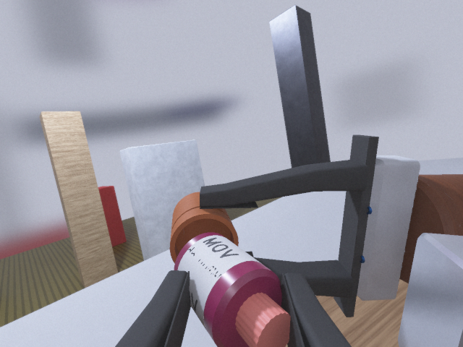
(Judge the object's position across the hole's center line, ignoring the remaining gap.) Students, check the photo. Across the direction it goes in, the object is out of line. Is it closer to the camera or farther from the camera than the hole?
Farther

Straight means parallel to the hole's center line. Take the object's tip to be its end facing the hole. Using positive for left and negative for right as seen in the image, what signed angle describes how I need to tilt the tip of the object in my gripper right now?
-21.2°

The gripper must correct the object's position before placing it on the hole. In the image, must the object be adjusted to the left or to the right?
To the right
